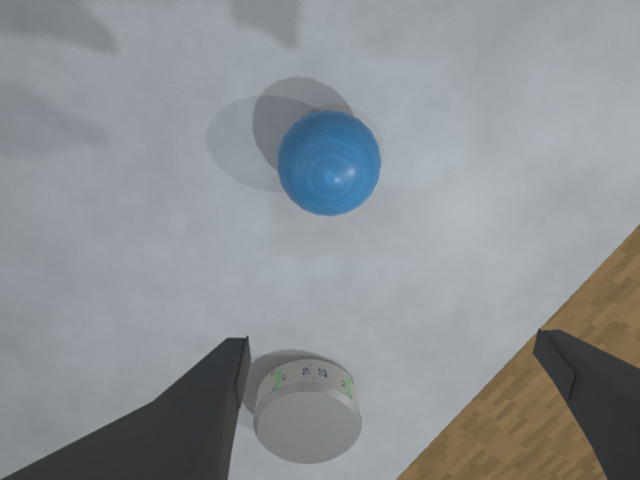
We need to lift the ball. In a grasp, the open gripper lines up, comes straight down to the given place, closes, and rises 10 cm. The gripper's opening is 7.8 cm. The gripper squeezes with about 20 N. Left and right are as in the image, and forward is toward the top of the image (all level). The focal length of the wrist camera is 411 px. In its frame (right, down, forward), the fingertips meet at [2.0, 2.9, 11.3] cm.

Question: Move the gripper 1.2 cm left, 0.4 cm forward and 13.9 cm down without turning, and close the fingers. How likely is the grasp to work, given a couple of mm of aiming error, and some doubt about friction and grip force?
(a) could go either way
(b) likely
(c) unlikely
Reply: b

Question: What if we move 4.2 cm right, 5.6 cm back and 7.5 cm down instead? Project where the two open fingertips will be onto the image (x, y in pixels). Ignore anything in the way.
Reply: [365, 341] and [523, 337]

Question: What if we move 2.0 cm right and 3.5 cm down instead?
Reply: [321, 283] and [543, 277]

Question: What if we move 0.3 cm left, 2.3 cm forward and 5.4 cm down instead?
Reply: [259, 204] and [470, 199]

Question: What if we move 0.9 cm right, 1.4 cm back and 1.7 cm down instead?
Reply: [288, 347] and [528, 342]
